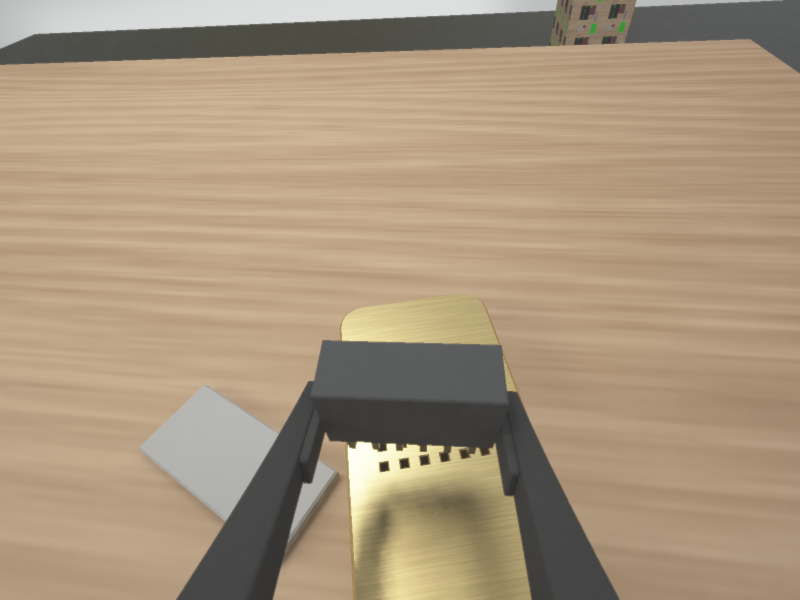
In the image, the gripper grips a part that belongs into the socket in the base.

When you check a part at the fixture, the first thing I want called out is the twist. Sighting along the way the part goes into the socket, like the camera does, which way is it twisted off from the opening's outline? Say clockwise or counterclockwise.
clockwise

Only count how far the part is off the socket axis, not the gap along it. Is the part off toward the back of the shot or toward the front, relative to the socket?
Toward the front

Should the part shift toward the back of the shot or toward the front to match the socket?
Toward the back

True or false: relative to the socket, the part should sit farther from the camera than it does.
True

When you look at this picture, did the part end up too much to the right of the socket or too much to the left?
left

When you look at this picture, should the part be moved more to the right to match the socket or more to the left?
right

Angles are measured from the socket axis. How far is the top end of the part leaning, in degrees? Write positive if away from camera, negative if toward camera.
-3°

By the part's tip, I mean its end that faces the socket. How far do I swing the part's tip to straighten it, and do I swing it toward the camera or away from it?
3°, toward the camera
